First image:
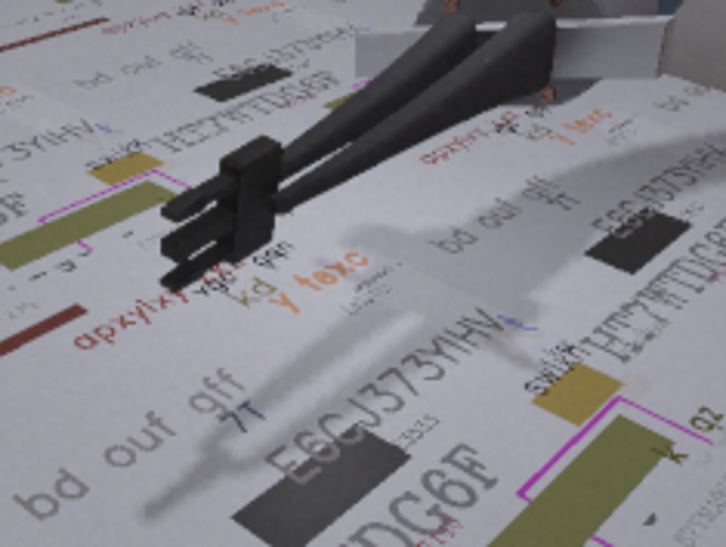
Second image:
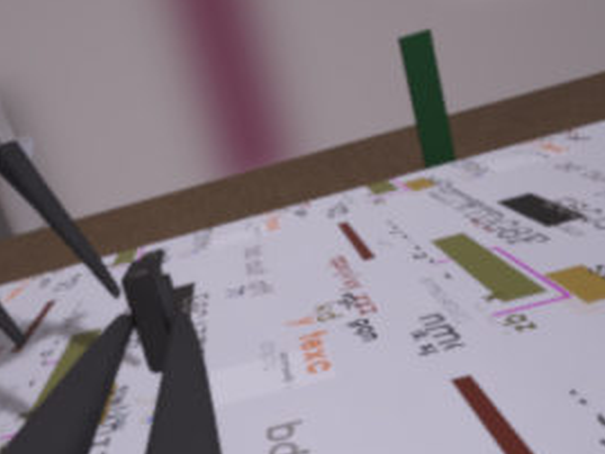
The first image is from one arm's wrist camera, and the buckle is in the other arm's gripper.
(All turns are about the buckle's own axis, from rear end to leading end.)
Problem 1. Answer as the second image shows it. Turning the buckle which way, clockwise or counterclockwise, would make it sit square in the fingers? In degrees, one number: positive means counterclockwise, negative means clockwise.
-15
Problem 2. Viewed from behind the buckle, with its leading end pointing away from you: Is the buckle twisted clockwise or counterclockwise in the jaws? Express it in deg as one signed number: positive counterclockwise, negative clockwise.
15
